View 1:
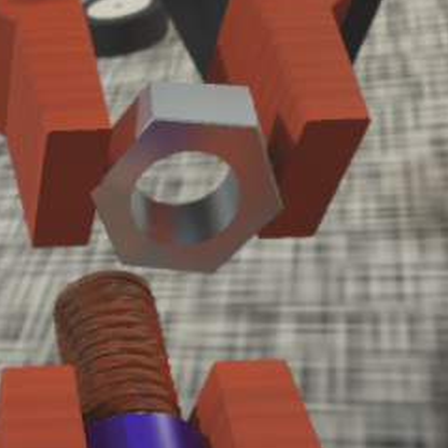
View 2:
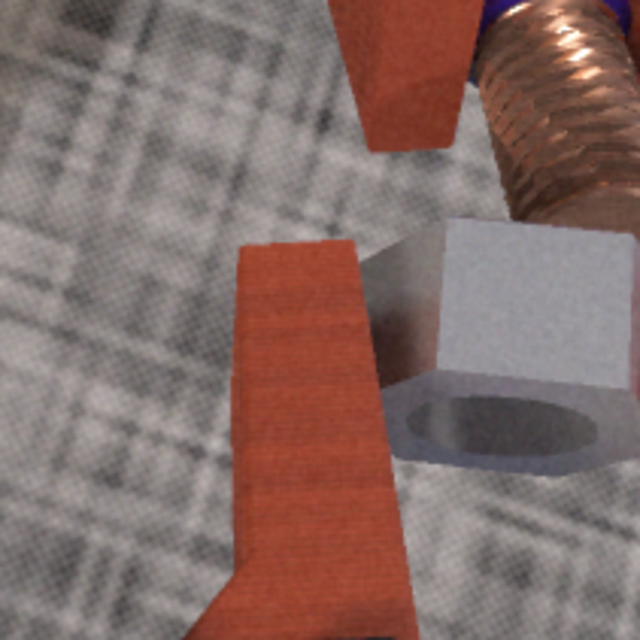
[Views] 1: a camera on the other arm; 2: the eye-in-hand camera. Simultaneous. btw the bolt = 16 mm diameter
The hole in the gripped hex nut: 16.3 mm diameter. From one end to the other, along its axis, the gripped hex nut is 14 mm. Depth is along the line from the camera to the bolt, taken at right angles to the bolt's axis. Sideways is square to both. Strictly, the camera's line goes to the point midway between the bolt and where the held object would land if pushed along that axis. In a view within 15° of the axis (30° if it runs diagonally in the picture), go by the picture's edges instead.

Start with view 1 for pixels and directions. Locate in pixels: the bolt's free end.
[102, 301]

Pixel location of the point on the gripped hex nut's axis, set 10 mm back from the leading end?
[181, 170]

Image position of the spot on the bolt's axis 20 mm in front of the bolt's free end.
[84, 212]

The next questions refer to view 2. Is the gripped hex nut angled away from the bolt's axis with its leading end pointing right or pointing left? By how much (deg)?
right, 15 degrees

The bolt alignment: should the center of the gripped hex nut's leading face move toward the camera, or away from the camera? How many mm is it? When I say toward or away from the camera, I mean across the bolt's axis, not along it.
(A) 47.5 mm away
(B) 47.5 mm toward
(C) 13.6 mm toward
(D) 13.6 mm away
D

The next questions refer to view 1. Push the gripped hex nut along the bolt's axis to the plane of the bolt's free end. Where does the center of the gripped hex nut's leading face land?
[199, 254]

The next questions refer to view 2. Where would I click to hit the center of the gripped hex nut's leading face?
[510, 284]

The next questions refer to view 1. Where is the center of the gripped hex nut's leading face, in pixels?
[184, 201]

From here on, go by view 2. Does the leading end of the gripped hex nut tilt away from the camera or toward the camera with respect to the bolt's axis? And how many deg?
toward, 9 degrees

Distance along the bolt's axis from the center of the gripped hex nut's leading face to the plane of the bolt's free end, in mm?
11.4 mm

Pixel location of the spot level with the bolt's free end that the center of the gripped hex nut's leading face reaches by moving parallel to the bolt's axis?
[487, 185]

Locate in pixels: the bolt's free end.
[599, 241]

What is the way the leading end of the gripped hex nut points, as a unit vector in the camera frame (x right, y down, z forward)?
[0.14, -0.94, 0.32]

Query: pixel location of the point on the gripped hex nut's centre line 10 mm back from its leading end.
[503, 389]
